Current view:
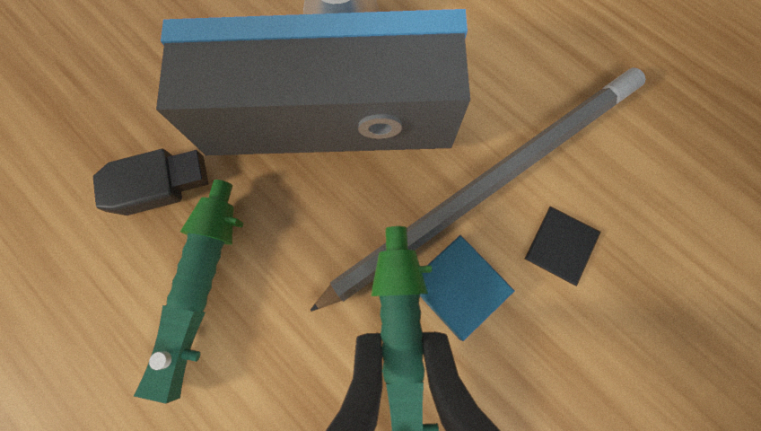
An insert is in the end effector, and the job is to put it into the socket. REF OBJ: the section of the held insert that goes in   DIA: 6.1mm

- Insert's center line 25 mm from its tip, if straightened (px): (399, 318)
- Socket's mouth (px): (380, 129)

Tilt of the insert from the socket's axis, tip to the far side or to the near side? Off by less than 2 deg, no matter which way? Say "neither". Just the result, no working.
Near side

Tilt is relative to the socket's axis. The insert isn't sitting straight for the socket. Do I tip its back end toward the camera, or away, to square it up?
Toward
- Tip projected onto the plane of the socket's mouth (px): (392, 134)
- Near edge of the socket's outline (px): (379, 123)
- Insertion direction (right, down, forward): [-0.02, -0.97, 0.25]
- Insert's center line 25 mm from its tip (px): (400, 318)
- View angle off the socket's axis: 63 deg
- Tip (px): (395, 227)

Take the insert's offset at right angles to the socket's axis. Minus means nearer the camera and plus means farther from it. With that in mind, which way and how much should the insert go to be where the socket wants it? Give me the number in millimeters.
-4 mm

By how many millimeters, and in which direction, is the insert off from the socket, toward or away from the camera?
4 mm away from the camera
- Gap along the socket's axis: 29 mm

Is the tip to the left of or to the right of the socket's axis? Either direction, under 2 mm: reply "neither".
Right

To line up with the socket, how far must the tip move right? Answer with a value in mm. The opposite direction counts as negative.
-4

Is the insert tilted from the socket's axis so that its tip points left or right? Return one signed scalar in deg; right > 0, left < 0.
-1

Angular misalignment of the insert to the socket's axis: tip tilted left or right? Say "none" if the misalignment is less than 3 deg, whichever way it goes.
none
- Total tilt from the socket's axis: 4 deg
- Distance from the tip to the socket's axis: 5 mm
